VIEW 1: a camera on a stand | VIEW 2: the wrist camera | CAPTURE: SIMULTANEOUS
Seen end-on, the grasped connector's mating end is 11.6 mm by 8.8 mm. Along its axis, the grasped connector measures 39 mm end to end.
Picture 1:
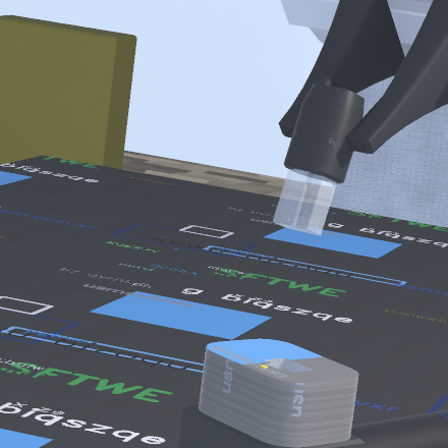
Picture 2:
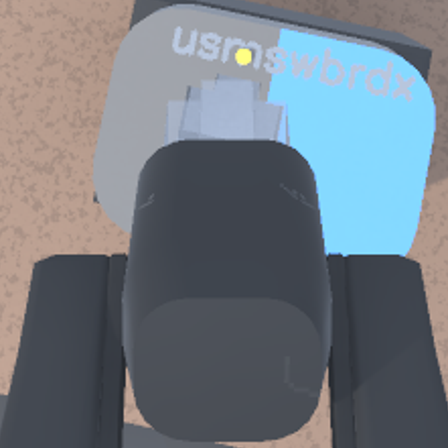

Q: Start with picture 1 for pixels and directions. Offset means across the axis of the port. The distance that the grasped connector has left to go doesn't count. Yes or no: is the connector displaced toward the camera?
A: Yes

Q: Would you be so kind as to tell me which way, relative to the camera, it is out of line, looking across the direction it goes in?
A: Toward the camera

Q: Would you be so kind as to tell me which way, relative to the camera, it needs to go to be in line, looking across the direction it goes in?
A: Away from the camera

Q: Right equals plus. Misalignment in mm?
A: -2.7 mm

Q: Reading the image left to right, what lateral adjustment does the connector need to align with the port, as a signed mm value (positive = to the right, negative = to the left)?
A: +2.7 mm

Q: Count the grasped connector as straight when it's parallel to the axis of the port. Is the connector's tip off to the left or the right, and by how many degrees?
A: The left, 10°

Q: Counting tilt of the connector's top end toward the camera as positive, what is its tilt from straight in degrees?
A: -15°

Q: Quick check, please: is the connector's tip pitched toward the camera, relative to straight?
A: Yes

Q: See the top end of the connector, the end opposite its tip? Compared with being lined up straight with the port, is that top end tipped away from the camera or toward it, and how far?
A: Away from the camera, 15 degrees.
